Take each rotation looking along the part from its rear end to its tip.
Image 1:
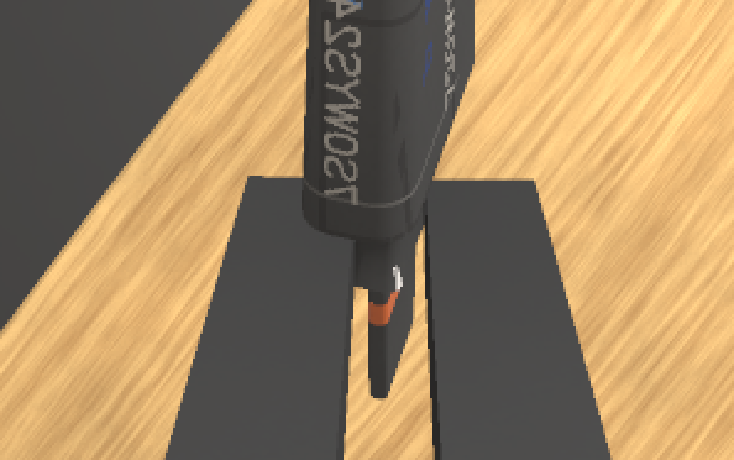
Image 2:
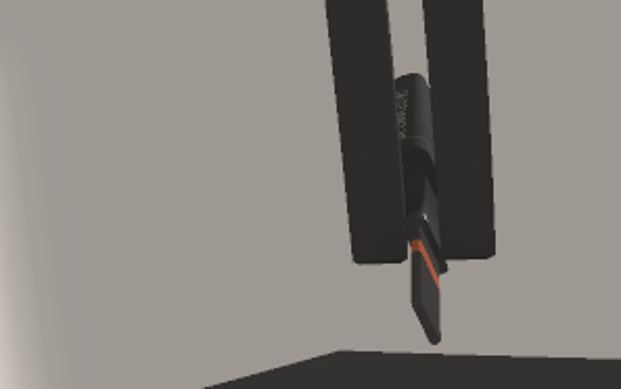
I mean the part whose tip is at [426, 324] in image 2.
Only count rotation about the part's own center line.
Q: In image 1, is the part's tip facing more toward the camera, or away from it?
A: away
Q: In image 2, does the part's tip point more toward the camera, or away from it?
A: toward
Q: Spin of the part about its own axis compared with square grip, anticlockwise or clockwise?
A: clockwise
